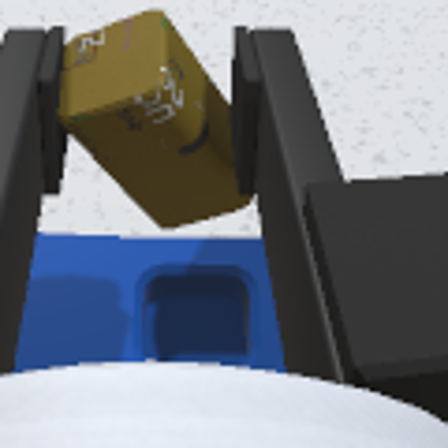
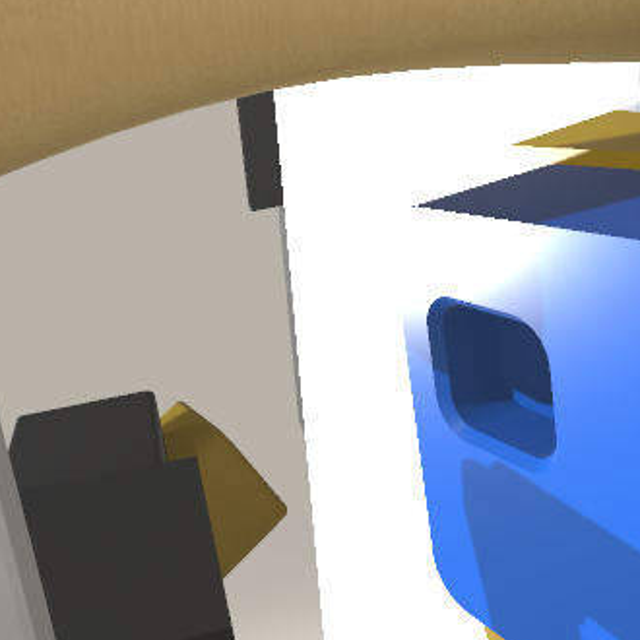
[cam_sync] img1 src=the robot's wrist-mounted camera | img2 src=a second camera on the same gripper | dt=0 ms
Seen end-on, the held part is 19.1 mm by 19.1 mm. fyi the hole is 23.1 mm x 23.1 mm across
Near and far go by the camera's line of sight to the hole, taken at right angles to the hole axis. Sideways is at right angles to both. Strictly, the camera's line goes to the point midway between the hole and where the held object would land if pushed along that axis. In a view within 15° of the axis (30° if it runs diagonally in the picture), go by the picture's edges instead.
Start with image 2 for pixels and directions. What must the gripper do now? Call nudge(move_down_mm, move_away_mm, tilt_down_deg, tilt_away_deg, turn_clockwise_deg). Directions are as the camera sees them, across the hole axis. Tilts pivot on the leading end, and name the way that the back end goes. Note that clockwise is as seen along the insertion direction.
nudge(4.0, -7.5, -23, -16, 2)
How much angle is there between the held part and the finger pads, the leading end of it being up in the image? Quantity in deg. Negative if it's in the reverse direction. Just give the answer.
27
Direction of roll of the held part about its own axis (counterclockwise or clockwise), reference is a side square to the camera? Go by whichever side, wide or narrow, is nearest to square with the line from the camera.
clockwise
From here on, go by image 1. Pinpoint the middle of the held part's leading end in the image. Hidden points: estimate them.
(204, 179)
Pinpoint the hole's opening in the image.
(196, 317)
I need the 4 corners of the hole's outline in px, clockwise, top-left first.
(143, 270), (249, 271), (252, 364), (140, 364)
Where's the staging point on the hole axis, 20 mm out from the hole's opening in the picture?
(200, 276)
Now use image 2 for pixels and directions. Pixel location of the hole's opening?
(487, 382)
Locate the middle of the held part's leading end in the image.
(233, 453)
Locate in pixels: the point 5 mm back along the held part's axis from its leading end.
(210, 475)
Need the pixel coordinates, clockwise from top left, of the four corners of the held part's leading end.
(179, 398), (225, 433), (291, 512), (239, 469)
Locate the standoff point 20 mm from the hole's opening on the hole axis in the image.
(387, 421)
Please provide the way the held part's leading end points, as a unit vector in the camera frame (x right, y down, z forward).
[0.73, -0.67, 0.15]
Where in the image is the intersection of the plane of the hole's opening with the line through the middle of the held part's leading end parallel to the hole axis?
(451, 369)
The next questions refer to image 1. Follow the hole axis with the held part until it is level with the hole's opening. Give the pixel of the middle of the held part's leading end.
(195, 282)
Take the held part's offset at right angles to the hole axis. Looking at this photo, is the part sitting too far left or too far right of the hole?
It's sitting too far left.
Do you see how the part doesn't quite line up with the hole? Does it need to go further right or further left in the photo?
It needs to go further right.
